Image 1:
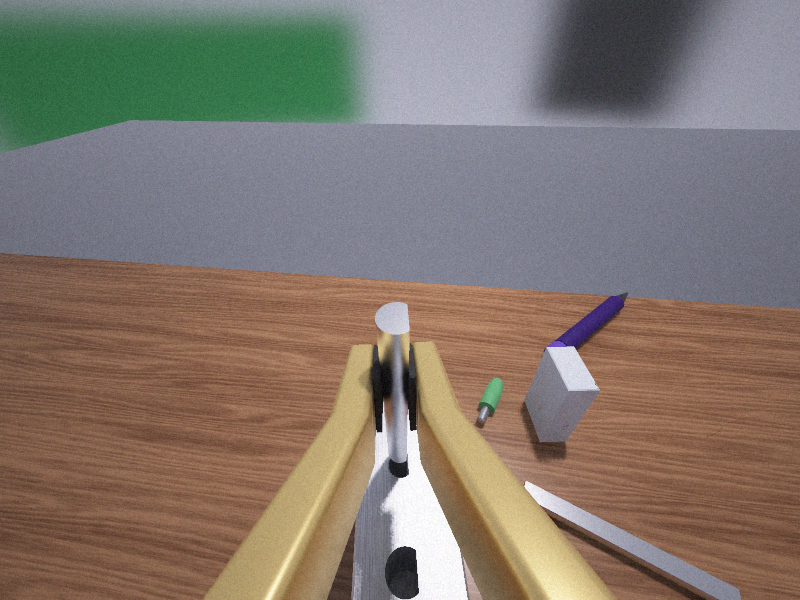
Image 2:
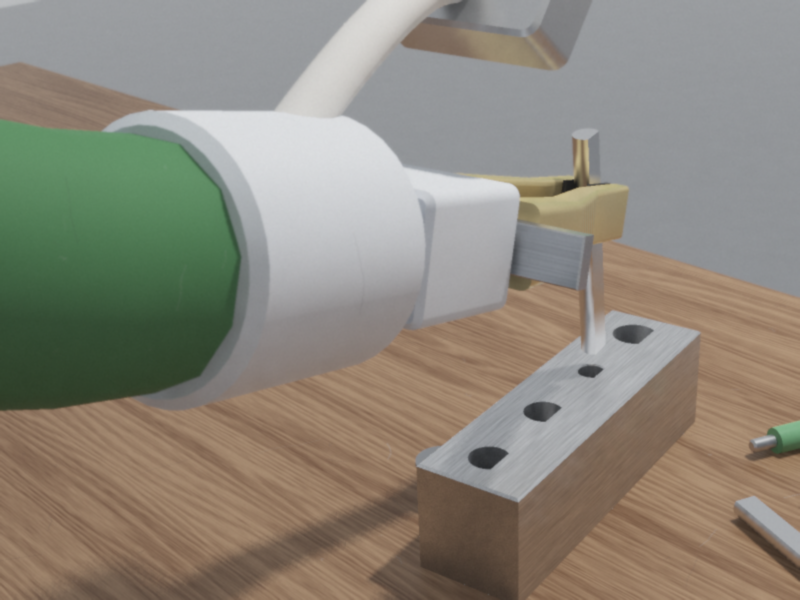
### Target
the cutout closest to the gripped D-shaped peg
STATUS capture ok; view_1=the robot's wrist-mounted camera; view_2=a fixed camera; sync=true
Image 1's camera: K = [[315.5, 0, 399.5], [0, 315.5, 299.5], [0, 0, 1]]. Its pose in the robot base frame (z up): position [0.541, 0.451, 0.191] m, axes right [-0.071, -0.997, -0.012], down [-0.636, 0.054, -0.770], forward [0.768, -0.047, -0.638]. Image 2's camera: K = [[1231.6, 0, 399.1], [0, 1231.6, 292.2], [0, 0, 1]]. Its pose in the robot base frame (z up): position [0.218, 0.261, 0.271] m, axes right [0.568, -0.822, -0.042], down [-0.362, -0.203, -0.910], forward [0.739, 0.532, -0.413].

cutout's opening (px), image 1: (400, 464)
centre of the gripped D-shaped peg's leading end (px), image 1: (399, 450)
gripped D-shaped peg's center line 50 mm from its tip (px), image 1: (398, 396)
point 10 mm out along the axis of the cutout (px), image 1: (400, 454)
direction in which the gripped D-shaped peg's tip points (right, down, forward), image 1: [0.01, 0.69, 0.72]
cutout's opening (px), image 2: (591, 370)
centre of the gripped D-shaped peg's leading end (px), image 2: (594, 347)
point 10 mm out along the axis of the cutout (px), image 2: (592, 347)
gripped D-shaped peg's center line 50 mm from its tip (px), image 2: (589, 232)
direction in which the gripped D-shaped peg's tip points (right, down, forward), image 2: [0.11, 0.86, 0.49]
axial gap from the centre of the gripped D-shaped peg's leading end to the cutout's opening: 0.9 cm
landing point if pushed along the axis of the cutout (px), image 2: (593, 368)
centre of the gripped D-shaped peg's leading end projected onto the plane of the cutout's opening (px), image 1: (399, 459)
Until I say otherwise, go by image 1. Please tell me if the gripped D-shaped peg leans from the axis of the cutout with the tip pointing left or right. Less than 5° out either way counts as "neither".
neither
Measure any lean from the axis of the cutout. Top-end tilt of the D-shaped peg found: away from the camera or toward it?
The top end is tilted 6.4° toward the camera.
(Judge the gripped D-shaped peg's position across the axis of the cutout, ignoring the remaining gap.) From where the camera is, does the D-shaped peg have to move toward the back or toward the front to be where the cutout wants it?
front
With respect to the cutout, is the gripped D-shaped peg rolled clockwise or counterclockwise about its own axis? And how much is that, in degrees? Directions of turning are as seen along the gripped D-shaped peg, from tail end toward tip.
0.0°
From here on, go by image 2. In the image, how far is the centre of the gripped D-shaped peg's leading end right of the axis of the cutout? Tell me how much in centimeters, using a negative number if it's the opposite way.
0.1
